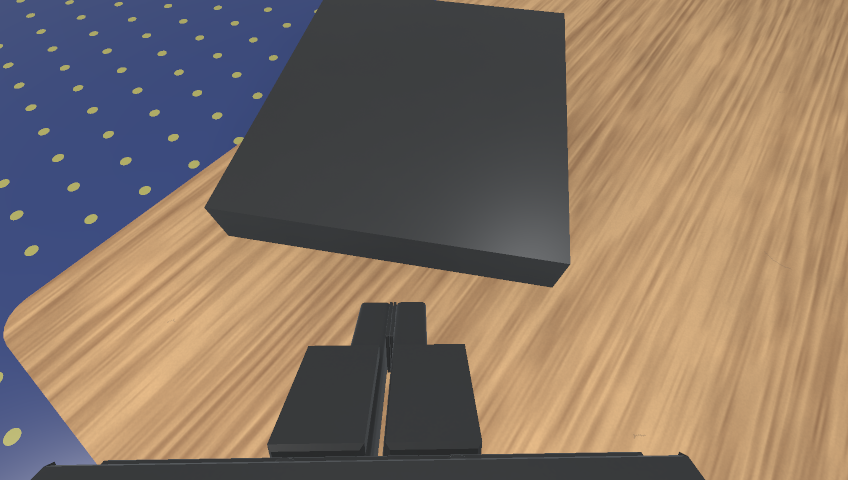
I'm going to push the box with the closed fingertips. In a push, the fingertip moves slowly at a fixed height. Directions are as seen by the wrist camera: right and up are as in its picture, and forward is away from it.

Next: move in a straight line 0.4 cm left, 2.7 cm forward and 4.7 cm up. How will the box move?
It slides along with almost no turn.
